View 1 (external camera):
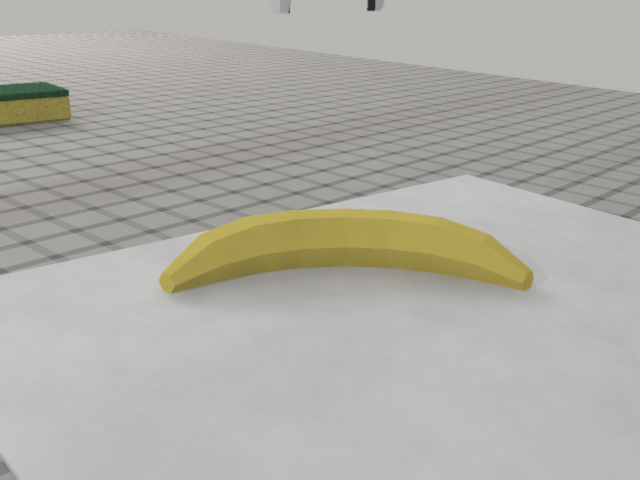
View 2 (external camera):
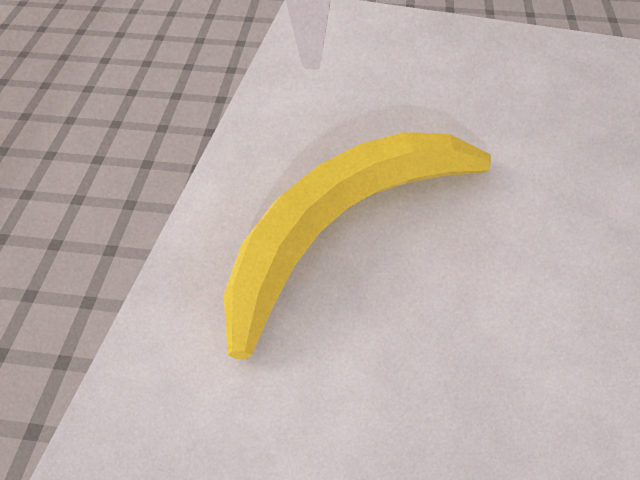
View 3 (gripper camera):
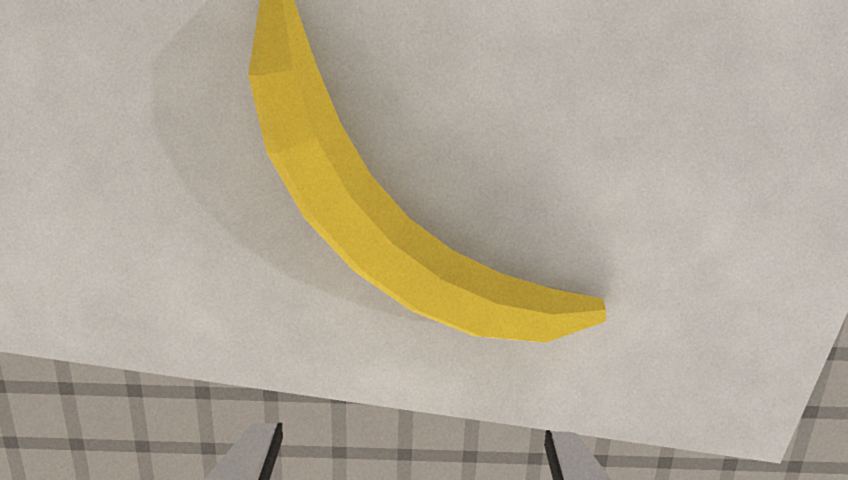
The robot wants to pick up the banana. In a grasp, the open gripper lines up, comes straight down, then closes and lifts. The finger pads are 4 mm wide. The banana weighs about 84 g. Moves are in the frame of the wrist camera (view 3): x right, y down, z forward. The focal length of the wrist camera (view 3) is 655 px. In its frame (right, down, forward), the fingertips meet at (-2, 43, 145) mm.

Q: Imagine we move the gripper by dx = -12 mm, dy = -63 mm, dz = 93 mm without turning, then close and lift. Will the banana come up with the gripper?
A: No

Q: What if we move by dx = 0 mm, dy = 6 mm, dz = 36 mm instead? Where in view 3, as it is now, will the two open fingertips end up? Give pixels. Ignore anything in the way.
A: (311, 413) and (520, 419)

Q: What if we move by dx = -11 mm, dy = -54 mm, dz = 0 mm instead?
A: (234, 184) and (496, 192)
